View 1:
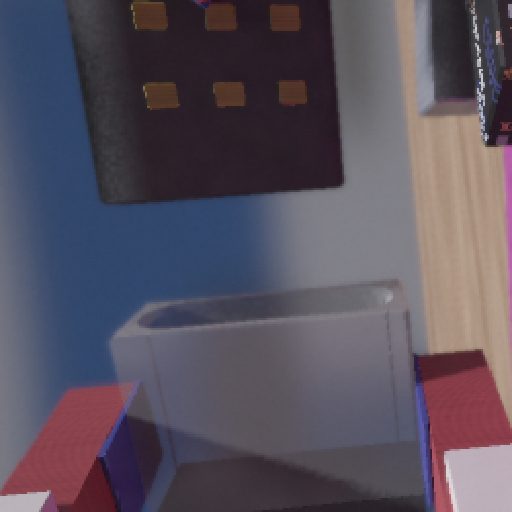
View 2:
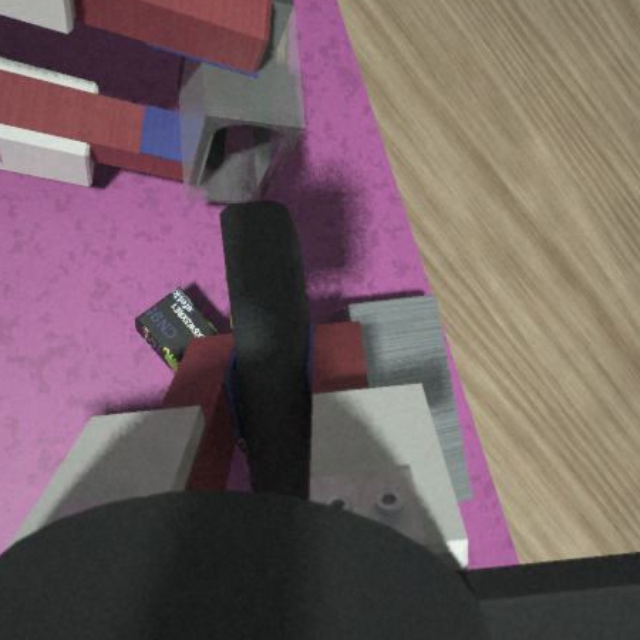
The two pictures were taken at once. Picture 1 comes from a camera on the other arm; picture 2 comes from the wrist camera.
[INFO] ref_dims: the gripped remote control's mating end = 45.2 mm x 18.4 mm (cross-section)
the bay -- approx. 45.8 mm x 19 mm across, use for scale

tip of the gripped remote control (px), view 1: (228, 195)
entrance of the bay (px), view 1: (267, 305)
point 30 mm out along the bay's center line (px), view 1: (241, 142)
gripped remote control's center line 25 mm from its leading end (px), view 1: (209, 50)
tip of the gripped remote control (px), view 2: (263, 227)
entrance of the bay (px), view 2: (238, 168)
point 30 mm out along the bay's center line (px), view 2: (244, 262)
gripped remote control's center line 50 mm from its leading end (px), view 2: (284, 395)
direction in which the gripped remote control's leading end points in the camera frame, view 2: [-0.14, -0.99, 0.10]
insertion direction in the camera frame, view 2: [-0.10, -0.98, 0.14]
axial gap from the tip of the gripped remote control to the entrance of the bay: 21 mm
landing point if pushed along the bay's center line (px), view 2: (258, 162)
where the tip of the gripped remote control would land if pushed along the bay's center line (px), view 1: (245, 302)
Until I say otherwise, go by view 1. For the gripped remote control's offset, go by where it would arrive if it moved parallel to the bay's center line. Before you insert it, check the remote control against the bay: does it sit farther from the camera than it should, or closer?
Farther
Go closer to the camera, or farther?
Closer.
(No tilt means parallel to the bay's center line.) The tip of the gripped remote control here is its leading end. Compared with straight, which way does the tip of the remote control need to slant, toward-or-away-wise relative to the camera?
Away from the camera
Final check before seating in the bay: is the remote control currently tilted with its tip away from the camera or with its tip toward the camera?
It is tilted with its tip 3° toward the camera.
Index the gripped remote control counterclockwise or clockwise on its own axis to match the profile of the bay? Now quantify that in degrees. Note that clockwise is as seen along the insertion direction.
clockwise, 24 deg
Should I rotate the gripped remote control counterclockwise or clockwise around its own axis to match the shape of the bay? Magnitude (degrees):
clockwise, 24 deg
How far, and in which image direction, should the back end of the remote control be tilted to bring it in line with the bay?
2° to the left
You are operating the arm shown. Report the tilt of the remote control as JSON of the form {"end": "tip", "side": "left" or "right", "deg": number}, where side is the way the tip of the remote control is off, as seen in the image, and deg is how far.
{"end": "tip", "side": "left", "deg": 2}
